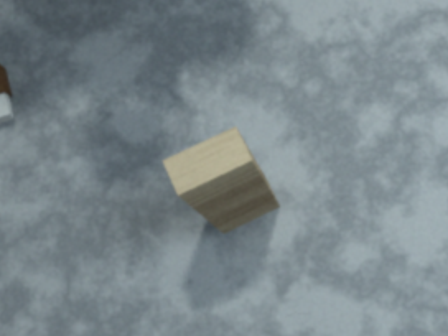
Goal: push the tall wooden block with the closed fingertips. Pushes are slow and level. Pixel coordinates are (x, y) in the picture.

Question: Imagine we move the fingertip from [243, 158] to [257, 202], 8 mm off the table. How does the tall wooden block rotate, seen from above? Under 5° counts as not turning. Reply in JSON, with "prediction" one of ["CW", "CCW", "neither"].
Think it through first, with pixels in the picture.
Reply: In the picture, it goes mostly down.
The center of mass is at [229, 186]. Projected to the push's height, it's at [243, 204].
The push's line passes right of the center of mass.
Pushing down, right of the center of mass, turns it clockwise.
Answer: {"prediction": "CW"}
